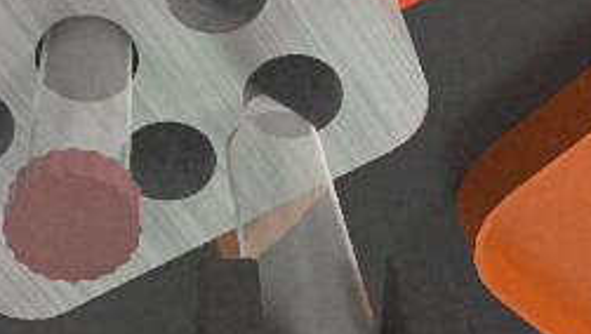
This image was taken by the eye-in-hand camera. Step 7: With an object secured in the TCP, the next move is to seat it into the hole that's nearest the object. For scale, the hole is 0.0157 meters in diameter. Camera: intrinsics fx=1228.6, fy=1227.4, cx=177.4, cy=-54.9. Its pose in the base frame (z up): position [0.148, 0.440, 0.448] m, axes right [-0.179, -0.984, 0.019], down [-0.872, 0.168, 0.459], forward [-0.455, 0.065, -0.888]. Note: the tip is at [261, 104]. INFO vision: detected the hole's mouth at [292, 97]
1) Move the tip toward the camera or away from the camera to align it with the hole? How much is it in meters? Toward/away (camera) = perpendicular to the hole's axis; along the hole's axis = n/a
away, 0.0022 m
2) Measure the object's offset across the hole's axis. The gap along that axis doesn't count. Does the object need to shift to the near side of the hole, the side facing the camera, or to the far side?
far
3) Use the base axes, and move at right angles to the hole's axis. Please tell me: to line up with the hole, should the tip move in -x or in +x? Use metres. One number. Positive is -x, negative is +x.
0.0023
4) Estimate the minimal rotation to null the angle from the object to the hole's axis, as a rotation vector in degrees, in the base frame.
[-3, -2, 0]
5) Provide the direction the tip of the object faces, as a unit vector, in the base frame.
[-0.03, 0.05, -1.00]
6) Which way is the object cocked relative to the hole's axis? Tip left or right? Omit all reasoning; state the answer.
left
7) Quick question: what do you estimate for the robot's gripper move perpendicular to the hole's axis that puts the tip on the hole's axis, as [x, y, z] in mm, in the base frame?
[-2.3, -4.8, 0.0]
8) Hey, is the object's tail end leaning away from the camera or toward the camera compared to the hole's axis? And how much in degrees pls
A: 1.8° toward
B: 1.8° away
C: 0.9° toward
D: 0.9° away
A
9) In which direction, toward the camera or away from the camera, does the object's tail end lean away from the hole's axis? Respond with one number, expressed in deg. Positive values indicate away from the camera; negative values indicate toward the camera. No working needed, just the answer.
-1.8
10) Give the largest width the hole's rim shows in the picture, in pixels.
102 px
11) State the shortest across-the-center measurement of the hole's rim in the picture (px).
83 px
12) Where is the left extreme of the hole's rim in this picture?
[242, 104]
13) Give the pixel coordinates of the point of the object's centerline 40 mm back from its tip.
[303, 281]
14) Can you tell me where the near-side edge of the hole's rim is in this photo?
[286, 54]
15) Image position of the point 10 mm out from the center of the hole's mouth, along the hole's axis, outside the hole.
[299, 135]
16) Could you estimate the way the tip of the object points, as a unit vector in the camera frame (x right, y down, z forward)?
[-0.06, -0.42, 0.90]
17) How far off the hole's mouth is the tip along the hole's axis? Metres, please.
0.0040 m
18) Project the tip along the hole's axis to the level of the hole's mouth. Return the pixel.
[259, 89]
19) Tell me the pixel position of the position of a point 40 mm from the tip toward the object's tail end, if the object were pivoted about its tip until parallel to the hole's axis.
[287, 291]
